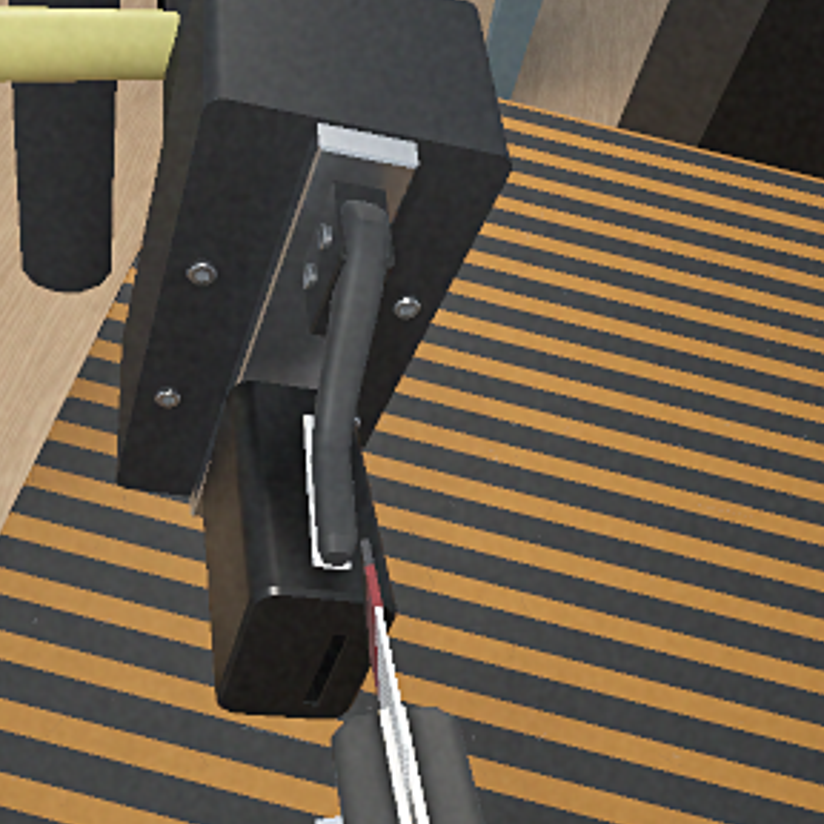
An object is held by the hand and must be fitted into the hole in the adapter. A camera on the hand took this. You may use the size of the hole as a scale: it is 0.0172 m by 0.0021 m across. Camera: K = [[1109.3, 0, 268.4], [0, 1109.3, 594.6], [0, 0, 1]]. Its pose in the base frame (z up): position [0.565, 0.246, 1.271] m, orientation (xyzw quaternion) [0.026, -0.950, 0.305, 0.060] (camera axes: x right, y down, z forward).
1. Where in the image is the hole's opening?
x=325, y=671
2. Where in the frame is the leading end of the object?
x=366, y=587
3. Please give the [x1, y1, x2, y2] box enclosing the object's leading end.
[359, 539, 373, 631]
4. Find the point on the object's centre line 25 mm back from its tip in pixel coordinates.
x=402, y=767
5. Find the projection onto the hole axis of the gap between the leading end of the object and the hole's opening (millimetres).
21 mm
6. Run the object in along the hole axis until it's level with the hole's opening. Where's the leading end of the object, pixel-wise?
x=342, y=466
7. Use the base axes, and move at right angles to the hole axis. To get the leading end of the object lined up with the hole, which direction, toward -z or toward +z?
-z
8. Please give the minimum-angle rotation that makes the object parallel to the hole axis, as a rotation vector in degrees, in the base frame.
[0, 0, 0]
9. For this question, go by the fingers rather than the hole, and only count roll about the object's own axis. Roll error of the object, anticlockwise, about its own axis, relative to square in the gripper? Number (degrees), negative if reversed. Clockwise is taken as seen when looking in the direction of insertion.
0.0
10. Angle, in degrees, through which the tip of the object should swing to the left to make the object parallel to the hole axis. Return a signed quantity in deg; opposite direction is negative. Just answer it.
0.0
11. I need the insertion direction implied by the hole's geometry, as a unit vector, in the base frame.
[0.09, -0.99, -0.12]
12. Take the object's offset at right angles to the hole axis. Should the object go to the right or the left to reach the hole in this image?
The left
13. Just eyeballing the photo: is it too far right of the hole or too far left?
It's too far right.
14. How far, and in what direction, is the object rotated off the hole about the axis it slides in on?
19.5 degrees counterclockwise
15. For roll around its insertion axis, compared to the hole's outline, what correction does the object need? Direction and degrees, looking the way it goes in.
Clockwise 19.5°
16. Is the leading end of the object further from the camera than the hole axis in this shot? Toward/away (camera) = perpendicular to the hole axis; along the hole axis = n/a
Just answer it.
no
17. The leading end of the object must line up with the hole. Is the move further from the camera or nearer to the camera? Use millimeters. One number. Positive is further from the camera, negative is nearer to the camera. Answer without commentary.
43
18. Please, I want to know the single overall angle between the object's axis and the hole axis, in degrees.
0.0°
